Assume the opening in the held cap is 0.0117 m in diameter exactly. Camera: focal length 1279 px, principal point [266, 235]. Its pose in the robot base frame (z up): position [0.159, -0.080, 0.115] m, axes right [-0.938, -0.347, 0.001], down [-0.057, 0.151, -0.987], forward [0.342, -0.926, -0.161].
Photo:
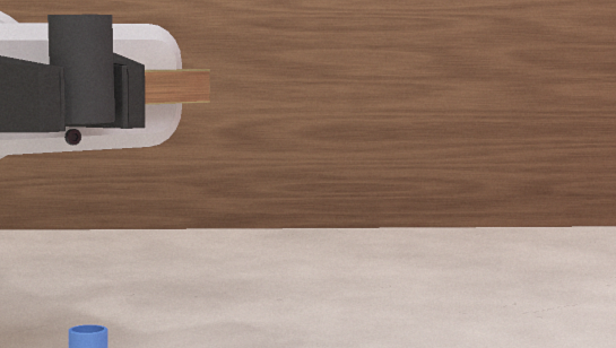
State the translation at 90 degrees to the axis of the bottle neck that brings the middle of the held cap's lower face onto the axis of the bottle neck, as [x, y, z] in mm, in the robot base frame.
[0.0, -0.1, 0.0]
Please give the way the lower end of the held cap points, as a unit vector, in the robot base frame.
[-0.01, 0.00, -1.00]
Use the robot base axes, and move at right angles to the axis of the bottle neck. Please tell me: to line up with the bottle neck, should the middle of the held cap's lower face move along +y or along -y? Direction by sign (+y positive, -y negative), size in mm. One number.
0
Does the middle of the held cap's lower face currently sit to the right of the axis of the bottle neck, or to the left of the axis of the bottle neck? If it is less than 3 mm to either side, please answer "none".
none
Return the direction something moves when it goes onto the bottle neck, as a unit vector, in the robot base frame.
[0.00, 0.00, -1.00]
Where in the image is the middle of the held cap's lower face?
[83, 121]
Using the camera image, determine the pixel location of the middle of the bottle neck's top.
[87, 329]
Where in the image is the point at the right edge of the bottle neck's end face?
[107, 328]
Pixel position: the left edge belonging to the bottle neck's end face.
[68, 329]
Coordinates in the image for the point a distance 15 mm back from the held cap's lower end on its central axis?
[81, 64]
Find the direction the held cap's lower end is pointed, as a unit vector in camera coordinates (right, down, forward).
[0.01, 0.99, 0.16]
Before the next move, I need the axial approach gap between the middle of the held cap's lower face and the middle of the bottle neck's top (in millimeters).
56
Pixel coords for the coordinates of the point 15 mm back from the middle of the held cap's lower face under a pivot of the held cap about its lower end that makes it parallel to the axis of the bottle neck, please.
[81, 64]
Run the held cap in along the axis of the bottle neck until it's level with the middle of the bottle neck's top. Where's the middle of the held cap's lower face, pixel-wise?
[87, 329]
